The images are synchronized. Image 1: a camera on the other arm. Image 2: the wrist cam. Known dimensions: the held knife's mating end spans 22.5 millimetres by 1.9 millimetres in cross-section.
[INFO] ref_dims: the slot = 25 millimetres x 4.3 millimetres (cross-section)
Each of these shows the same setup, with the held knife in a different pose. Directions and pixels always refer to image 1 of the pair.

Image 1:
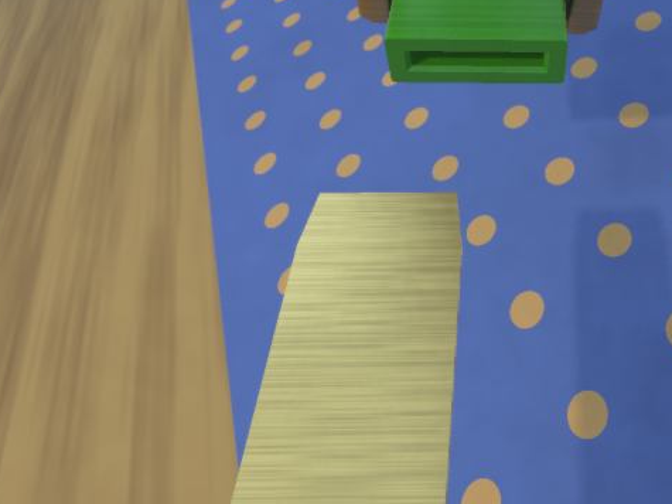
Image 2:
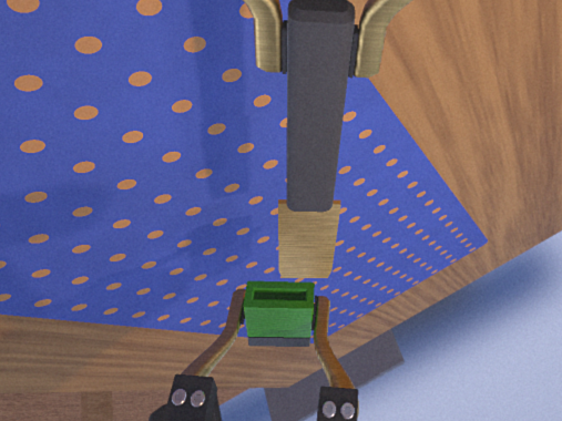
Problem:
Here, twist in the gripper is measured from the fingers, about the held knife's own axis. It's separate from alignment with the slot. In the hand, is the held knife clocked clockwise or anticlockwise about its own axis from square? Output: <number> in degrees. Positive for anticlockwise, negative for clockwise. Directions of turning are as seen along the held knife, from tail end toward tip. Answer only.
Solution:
2

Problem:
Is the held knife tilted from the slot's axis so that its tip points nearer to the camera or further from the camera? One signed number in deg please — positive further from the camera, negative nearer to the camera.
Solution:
0

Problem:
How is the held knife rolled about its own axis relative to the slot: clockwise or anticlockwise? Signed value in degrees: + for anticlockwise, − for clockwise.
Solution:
2

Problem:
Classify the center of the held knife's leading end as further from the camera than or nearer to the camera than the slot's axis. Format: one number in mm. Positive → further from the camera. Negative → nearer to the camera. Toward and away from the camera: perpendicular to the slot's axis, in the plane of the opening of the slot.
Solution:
-2.7

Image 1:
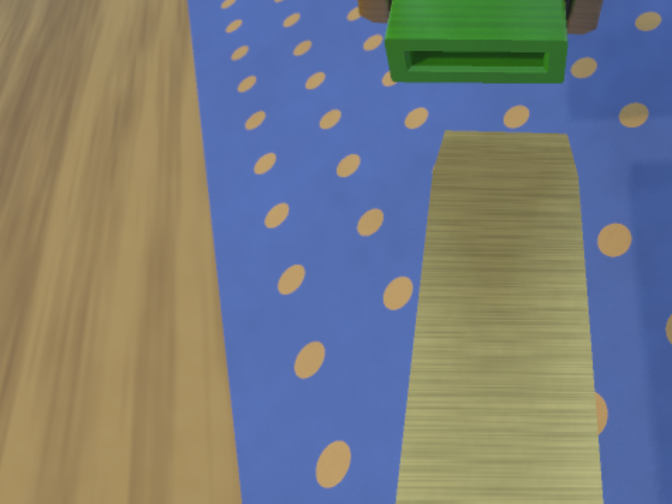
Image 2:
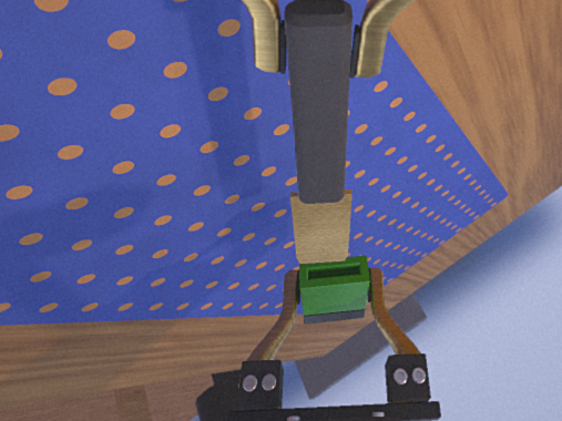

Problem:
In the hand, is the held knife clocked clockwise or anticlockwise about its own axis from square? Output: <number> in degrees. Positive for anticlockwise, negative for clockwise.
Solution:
4

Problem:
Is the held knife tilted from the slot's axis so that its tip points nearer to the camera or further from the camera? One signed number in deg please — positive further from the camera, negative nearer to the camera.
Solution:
0

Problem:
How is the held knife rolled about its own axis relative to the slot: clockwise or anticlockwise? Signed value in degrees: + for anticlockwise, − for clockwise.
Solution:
-2

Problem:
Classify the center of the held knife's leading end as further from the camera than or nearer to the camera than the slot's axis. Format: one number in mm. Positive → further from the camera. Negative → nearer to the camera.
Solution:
-1.9

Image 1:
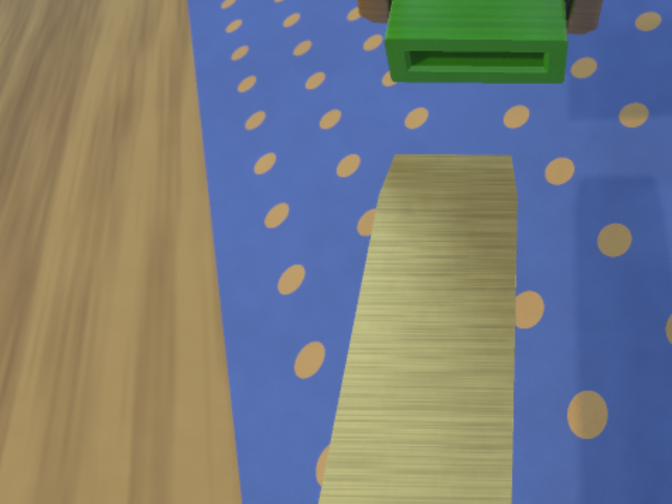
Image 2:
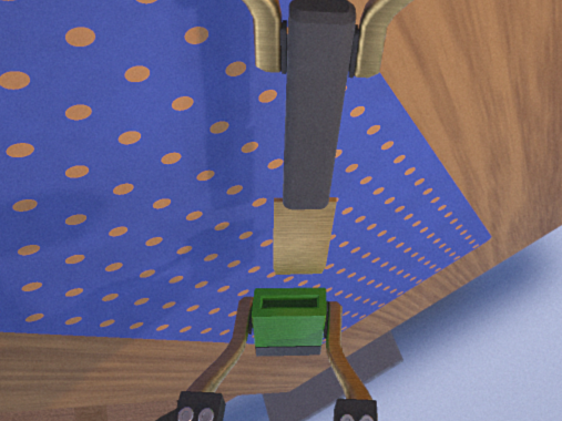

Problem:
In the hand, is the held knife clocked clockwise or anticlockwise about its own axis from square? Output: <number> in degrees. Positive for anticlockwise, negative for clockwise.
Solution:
3

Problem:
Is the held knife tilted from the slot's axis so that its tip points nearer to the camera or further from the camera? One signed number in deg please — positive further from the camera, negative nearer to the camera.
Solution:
1

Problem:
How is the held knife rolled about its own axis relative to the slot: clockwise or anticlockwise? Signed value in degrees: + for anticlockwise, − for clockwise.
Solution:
2

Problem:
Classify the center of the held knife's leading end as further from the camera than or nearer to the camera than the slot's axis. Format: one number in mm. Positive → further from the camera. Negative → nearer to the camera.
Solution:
5.8
